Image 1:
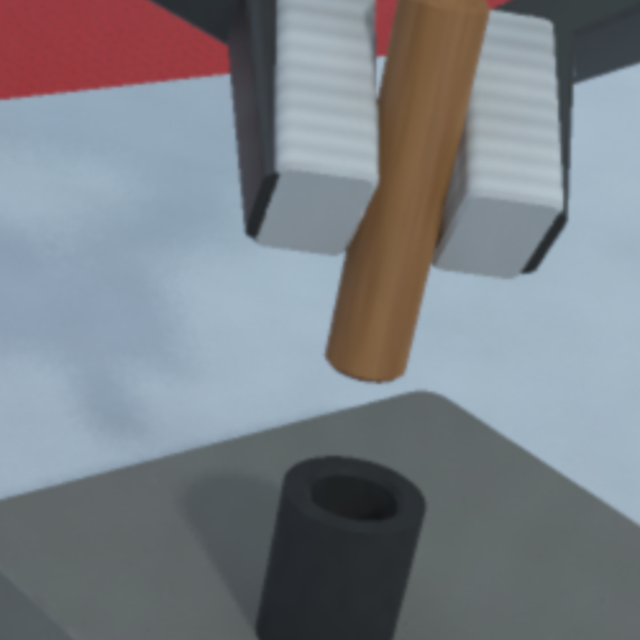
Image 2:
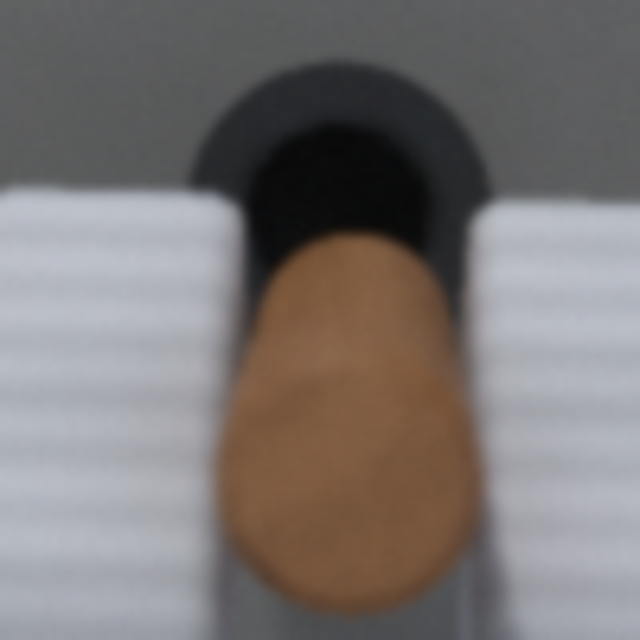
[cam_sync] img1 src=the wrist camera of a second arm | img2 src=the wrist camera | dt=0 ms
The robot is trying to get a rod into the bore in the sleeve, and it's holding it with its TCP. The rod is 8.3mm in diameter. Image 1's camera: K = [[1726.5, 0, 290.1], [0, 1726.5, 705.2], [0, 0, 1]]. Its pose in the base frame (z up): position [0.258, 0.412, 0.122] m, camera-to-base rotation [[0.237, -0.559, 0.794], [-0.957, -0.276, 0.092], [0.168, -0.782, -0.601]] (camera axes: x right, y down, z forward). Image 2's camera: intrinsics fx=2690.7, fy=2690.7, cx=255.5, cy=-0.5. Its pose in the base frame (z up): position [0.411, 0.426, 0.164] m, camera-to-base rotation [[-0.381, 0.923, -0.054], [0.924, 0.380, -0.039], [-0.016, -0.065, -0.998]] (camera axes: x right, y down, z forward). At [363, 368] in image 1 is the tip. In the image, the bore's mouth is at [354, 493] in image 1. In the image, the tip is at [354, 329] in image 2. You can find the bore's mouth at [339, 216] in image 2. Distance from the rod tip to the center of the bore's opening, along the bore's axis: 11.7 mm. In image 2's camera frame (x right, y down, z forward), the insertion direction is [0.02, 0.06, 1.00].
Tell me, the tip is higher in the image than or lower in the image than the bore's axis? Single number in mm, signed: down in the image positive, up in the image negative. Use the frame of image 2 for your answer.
5
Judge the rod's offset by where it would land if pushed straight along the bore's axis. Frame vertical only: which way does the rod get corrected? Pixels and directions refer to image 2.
Toward the top
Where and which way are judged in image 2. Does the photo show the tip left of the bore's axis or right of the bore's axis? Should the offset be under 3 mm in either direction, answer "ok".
ok
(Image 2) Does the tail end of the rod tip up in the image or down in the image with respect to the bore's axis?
Down
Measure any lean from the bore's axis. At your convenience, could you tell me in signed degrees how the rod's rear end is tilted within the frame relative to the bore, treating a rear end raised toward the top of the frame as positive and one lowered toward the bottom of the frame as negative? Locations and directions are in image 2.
-4.2°
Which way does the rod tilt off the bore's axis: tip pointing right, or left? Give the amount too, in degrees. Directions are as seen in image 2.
Right, 1.5°
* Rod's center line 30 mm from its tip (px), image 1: [431, 61]
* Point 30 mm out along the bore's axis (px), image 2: [351, 228]
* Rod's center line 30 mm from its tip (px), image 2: [350, 449]
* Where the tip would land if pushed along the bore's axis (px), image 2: [349, 315]
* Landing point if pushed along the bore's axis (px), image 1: [342, 469]
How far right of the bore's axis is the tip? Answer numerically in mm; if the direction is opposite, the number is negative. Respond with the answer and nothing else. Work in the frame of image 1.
-2
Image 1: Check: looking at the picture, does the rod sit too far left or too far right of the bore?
Too far left
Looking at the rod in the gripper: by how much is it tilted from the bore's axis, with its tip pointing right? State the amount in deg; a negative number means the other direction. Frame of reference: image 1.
-0.3
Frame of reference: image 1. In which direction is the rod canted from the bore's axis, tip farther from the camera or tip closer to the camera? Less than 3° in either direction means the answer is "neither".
Closer
